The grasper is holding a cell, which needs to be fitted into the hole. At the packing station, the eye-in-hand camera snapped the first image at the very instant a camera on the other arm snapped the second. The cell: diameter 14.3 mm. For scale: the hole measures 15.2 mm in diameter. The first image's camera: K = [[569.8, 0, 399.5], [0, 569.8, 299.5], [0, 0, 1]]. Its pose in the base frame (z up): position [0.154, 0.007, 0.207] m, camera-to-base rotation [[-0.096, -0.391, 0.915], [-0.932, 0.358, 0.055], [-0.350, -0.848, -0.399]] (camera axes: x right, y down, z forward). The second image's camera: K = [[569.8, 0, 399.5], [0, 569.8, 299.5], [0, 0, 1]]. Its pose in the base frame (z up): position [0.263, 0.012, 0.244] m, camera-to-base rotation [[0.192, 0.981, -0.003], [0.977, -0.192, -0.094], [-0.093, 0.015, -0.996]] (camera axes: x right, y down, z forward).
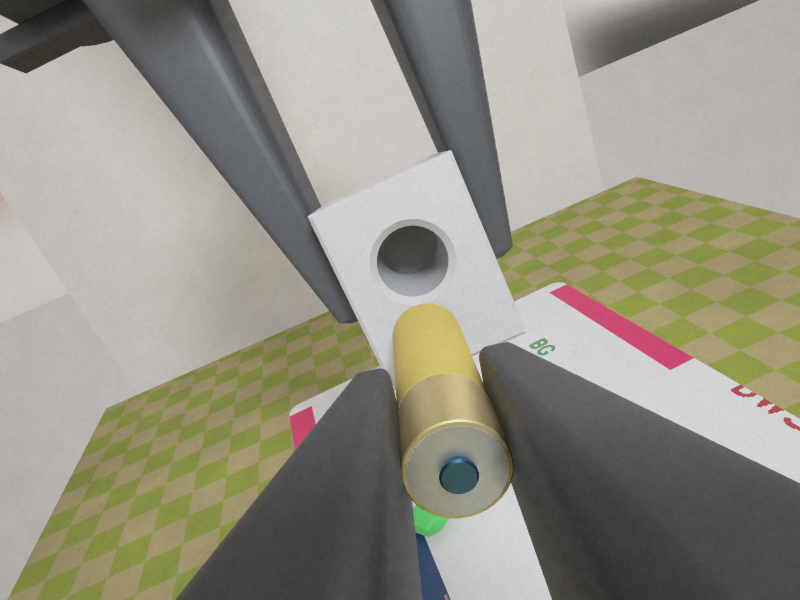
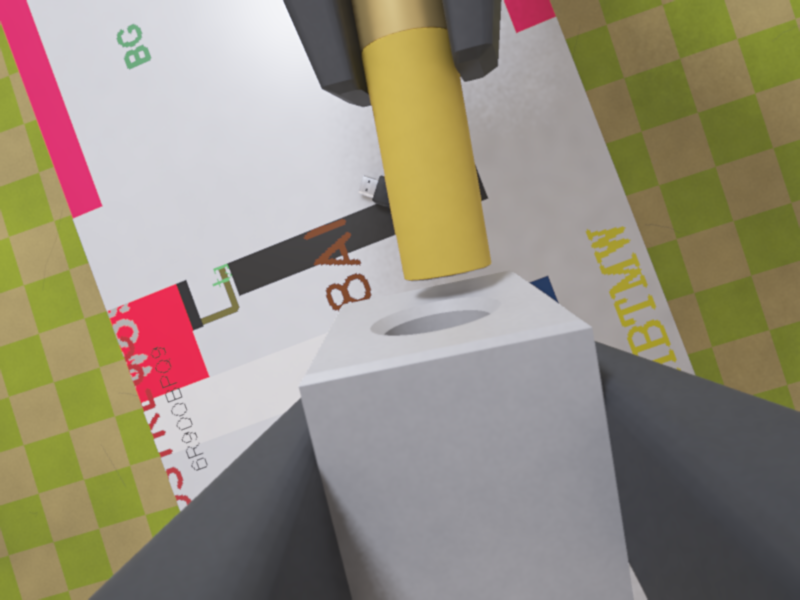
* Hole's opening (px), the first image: (413, 262)
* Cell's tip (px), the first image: (426, 335)
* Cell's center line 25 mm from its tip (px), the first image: (438, 386)
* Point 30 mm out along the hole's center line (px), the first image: (423, 294)
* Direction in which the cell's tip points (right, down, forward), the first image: [-0.03, -0.28, 0.96]
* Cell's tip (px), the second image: (447, 273)
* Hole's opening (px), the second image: (434, 314)
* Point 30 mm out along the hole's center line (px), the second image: (389, 90)
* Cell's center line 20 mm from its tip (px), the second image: (425, 148)
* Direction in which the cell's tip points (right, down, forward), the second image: [0.19, 0.97, 0.13]
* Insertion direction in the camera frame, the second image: [0.21, 0.96, 0.18]
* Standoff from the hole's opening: 3.1 mm
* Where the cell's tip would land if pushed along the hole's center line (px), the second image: (451, 291)
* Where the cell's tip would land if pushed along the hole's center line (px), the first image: (425, 331)

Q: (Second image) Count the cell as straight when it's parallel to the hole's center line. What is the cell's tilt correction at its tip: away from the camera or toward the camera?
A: The tip needs 3° away from the camera.

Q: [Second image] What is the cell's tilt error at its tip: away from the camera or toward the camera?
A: The tip is off by 3° toward the camera.

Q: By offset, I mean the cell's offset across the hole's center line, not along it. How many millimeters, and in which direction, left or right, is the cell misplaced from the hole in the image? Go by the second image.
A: 3.1 mm, right

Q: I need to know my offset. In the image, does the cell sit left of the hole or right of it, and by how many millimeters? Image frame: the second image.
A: Right of it, 3.1 mm

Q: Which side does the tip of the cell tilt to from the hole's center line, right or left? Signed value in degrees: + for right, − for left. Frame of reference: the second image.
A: -1

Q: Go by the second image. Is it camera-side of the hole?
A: No.

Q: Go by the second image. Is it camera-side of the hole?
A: No.

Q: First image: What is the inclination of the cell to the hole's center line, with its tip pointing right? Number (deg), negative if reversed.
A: 0

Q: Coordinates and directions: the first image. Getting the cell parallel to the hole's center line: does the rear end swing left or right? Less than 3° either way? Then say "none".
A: none
